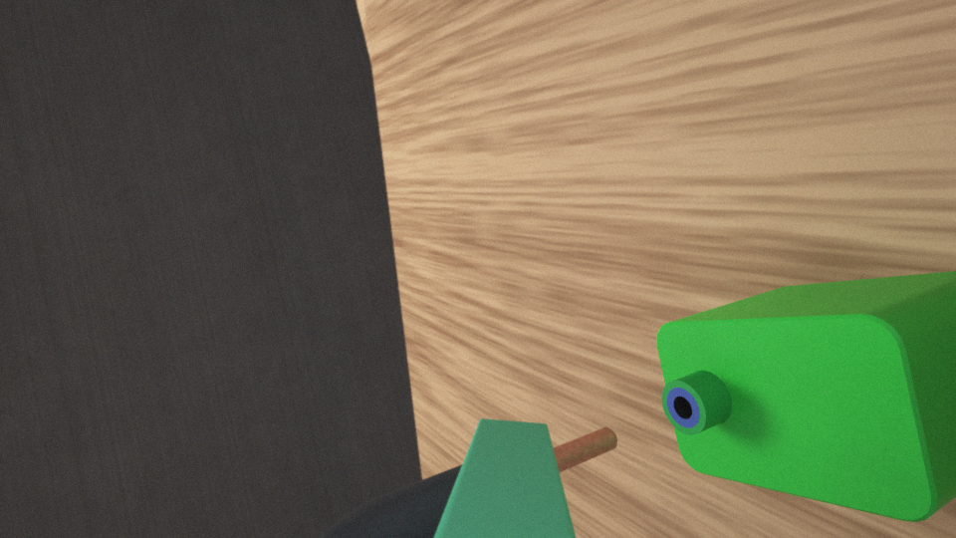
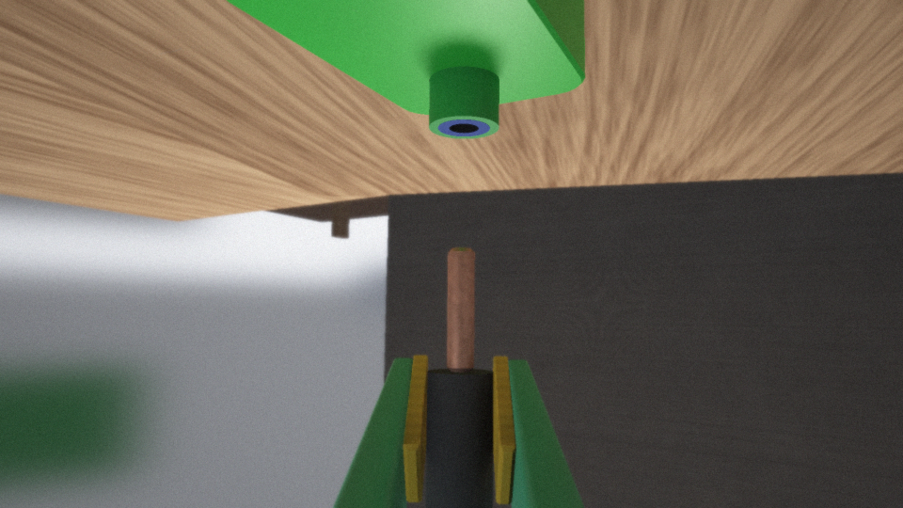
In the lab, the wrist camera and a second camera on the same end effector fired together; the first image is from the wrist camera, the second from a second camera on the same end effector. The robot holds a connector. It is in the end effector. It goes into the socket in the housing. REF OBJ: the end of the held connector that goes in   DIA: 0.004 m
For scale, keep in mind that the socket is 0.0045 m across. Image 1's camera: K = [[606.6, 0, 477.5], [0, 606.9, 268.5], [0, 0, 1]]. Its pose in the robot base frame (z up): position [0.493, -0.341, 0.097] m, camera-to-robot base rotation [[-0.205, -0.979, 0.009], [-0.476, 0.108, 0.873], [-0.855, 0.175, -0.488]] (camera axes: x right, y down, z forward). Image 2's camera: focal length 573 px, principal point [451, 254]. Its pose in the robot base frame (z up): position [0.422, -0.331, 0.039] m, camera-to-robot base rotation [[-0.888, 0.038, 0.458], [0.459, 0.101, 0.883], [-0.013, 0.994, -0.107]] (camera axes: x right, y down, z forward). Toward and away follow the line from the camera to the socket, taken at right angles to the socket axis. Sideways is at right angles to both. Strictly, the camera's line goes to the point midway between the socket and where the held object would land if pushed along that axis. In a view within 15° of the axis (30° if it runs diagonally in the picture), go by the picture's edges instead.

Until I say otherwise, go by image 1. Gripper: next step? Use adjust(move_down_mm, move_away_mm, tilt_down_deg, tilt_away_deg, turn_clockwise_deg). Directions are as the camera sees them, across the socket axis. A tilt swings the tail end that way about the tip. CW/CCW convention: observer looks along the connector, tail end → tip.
adjust(0.0, 0.2, 0, 0, 0)
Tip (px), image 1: [611, 437]
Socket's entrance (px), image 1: [682, 407]
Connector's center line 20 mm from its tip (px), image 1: [519, 475]
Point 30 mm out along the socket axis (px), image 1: [560, 458]
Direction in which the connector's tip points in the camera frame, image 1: [0.85, -0.18, 0.49]
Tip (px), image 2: [461, 248]
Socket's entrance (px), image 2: [463, 128]
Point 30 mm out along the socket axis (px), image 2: [461, 326]
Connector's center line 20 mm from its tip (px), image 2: [460, 385]
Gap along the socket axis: 18.5 mm
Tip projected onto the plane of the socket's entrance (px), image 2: [462, 127]
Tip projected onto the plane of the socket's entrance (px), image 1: [683, 407]
